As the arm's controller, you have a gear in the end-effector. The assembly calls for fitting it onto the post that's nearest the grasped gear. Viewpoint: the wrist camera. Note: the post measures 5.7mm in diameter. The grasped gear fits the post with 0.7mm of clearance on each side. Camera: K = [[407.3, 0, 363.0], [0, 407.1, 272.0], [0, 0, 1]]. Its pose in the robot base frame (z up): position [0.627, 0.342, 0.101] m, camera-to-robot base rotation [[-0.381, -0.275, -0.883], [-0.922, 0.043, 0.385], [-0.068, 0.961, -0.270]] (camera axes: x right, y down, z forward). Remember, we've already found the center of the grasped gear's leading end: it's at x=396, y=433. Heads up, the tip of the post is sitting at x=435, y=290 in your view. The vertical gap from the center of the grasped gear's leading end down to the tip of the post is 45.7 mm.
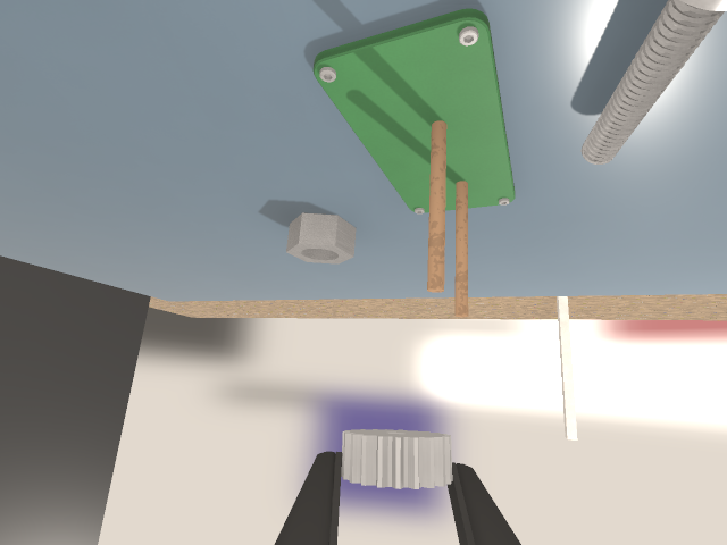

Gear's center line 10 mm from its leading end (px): x=396, y=469
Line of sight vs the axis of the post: 76.4°
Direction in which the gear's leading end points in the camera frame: [0.03, -0.95, 0.30]
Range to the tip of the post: 14.0 cm
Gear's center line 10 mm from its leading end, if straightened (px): x=394, y=468
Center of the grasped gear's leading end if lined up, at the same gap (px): x=432, y=435
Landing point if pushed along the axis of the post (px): x=402, y=287
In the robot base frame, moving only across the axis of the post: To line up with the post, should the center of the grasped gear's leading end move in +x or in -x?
-x
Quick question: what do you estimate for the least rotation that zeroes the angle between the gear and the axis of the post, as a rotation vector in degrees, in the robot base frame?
[-3, -1, 0]
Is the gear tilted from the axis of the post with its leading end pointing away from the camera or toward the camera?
Away
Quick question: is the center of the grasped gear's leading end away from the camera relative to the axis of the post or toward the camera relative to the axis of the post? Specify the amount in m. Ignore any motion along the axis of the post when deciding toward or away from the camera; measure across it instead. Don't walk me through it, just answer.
Toward, 0.0029 m
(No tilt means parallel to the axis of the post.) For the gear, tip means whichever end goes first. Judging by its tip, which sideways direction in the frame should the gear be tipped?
Right
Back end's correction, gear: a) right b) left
b
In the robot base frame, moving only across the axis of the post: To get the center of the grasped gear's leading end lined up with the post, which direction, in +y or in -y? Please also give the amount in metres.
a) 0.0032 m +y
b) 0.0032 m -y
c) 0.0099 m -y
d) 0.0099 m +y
c
